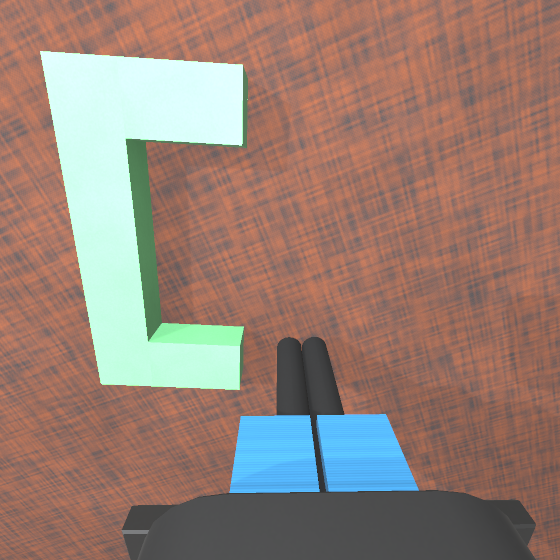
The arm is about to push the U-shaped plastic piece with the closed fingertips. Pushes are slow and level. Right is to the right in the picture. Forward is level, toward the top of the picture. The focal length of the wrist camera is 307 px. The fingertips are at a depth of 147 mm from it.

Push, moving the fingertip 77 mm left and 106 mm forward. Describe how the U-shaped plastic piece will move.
It slides, and turns counterclockwise by about 15° (seen from above).

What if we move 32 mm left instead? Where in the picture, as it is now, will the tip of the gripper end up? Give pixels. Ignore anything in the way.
[234, 350]

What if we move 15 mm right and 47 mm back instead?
[327, 425]

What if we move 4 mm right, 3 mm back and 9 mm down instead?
[308, 344]

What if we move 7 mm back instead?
[301, 361]

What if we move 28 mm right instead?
[360, 350]
